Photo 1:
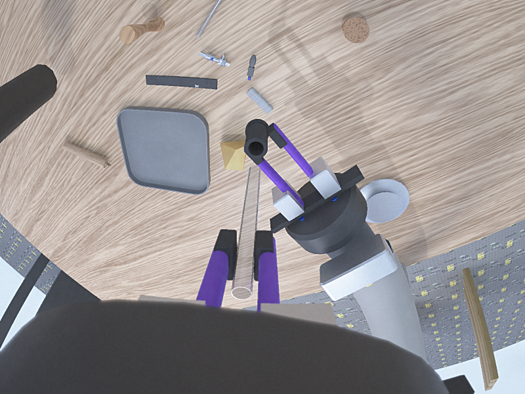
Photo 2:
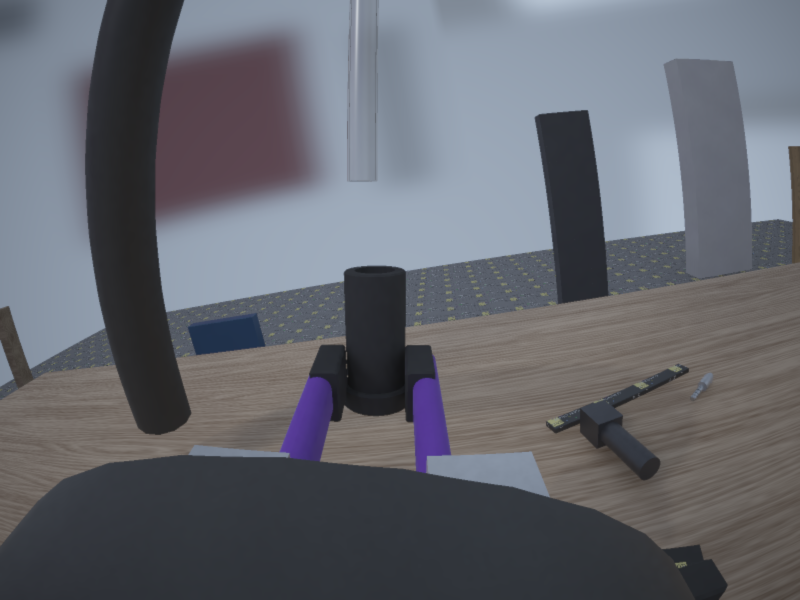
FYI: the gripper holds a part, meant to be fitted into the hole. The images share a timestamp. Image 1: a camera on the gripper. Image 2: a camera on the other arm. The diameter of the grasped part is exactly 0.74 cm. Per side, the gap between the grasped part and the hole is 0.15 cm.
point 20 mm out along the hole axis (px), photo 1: (254, 161)
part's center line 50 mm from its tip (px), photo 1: (249, 219)
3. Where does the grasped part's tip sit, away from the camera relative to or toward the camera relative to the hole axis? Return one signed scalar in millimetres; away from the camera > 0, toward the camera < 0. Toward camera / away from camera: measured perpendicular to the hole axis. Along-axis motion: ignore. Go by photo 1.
4
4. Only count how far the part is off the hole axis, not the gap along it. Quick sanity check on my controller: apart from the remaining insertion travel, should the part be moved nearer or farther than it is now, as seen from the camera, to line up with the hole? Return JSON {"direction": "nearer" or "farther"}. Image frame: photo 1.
{"direction": "nearer"}
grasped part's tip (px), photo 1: (254, 170)
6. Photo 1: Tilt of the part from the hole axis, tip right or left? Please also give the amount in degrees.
right, 1°
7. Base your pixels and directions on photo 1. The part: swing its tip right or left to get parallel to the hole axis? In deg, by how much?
left, 1°
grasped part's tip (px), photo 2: (362, 181)
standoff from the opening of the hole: 23 mm
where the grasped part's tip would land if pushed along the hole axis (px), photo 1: (256, 154)
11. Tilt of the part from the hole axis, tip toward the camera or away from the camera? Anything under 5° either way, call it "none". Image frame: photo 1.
none
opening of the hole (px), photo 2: (374, 270)
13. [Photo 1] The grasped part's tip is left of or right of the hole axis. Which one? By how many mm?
0 mm
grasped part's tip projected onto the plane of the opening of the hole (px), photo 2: (363, 272)
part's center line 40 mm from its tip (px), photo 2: (363, 28)
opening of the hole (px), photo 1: (255, 148)
